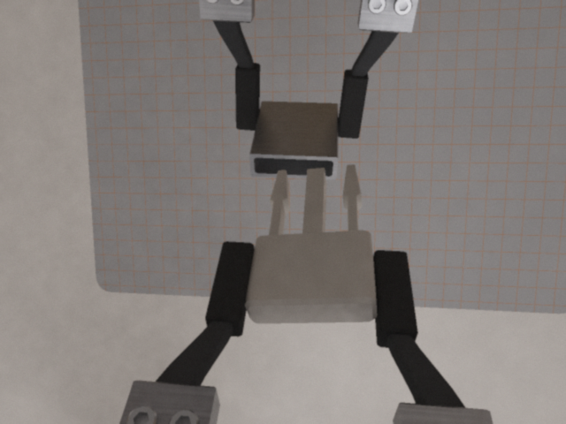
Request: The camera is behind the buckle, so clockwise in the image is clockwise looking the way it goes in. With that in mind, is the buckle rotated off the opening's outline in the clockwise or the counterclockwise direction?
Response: It's rotated off in the counterclockwise direction.

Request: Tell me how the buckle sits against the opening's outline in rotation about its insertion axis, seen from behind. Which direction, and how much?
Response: Counterclockwise, 9 degrees

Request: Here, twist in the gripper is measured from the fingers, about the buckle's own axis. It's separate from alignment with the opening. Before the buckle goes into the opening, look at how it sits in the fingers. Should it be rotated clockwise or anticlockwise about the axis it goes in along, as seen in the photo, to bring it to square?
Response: It should be rotated clockwise.

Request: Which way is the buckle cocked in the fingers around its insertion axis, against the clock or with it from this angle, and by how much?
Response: Against the clock, 9°

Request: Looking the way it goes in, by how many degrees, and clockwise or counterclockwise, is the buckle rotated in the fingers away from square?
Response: It's rotated 9° counterclockwise away from square.

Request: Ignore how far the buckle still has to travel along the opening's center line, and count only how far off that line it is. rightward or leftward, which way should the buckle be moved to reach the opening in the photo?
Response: leftward

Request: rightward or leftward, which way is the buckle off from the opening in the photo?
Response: rightward

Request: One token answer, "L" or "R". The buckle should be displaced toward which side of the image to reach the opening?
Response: L

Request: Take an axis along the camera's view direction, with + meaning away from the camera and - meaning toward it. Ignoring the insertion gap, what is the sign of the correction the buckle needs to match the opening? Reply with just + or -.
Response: +

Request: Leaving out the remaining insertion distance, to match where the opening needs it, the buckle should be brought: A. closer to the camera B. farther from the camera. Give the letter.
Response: B
